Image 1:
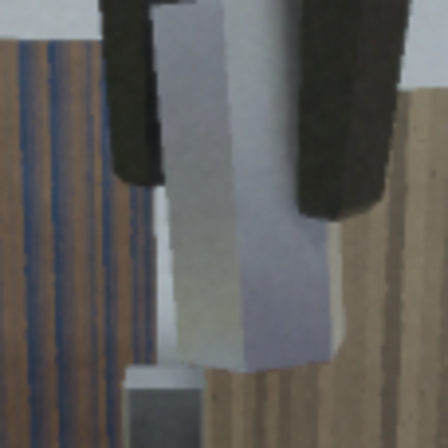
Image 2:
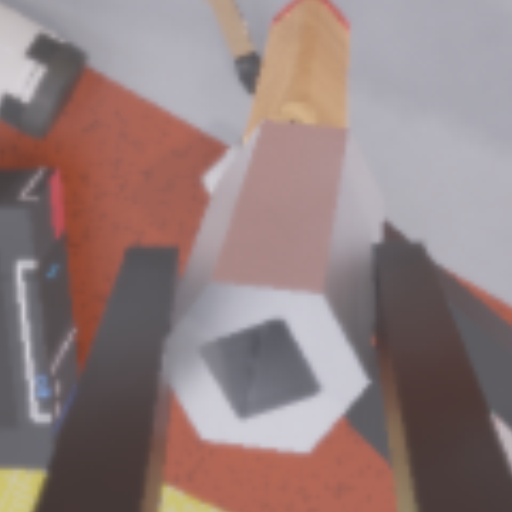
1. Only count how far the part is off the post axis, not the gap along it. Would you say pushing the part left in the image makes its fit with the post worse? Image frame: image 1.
No
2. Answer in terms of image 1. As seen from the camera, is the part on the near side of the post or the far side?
far
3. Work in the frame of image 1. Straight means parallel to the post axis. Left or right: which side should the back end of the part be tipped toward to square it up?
Right
